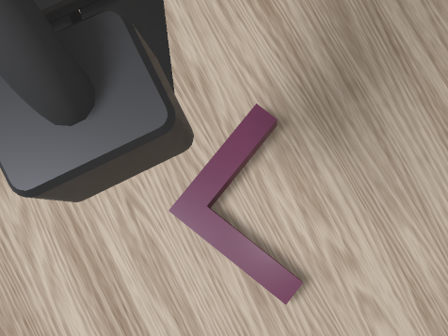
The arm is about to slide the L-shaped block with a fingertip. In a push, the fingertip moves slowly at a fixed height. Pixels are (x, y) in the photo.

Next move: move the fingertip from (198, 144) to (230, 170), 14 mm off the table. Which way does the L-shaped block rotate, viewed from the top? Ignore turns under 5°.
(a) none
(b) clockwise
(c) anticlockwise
b

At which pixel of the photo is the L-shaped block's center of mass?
(234, 207)

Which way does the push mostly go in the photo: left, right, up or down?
right
